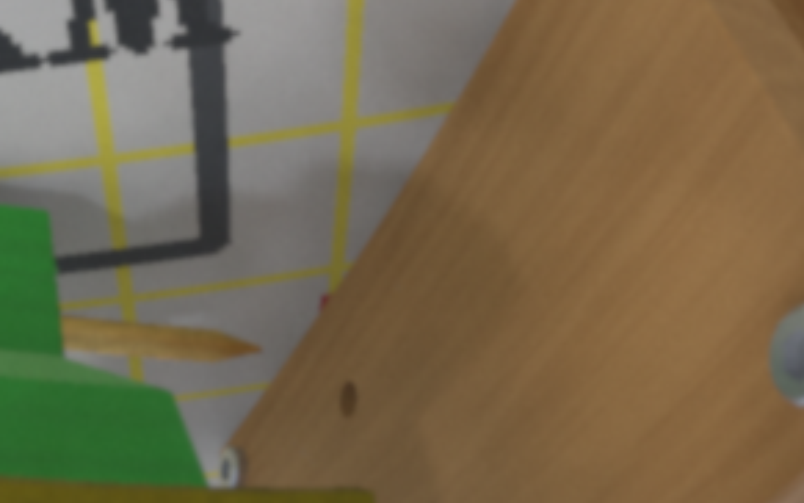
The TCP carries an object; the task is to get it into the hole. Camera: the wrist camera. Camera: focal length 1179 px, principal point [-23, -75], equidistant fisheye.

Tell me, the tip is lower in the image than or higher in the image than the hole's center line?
Higher

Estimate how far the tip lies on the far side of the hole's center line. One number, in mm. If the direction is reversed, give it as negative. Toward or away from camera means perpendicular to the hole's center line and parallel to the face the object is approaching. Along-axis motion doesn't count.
-3.6

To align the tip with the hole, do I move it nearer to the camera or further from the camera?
Further

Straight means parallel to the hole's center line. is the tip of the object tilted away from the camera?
no

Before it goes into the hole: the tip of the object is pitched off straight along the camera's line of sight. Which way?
Toward the lens
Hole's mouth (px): [348, 399]
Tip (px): [262, 349]
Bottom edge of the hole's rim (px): [347, 418]
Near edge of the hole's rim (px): [357, 400]
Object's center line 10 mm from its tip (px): [159, 341]
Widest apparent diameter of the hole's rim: 37 px
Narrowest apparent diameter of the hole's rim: 17 px
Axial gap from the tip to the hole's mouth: 11.3 mm
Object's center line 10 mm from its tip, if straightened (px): [160, 343]
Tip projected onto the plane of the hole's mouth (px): [368, 353]
